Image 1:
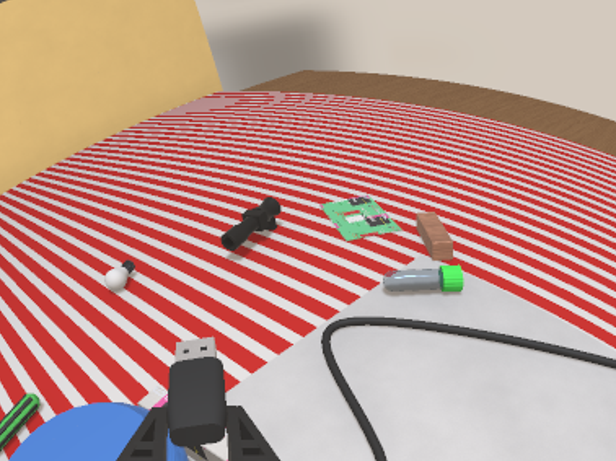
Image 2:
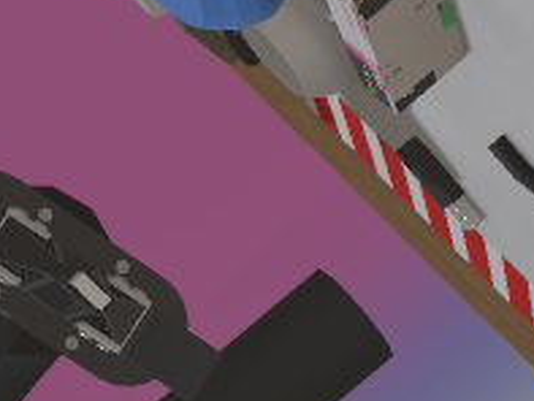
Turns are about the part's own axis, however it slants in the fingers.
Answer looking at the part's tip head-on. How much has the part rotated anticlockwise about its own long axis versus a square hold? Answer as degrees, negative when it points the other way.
-10

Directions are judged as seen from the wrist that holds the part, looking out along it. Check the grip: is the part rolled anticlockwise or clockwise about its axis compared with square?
Anticlockwise

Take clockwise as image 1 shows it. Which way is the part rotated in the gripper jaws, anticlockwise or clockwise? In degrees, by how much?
10° anticlockwise

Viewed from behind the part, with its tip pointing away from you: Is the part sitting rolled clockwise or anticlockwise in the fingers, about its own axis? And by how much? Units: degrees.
10° anticlockwise

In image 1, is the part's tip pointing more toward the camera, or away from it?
Away
